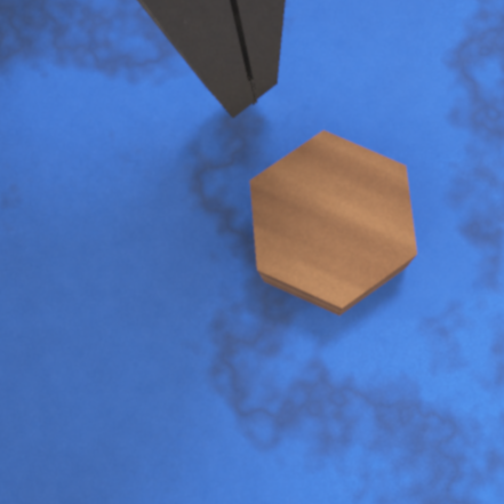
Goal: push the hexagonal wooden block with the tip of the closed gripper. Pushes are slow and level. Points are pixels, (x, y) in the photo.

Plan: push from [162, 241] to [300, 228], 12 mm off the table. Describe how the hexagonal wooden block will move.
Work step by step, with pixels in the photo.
In the photo, it goes mostly right.
The center of mass is at [331, 226].
The push's line passes through the center of mass.
Pushing right, through the center of mass, slides it with almost no turn.
Answer: It slides along with almost no turn.
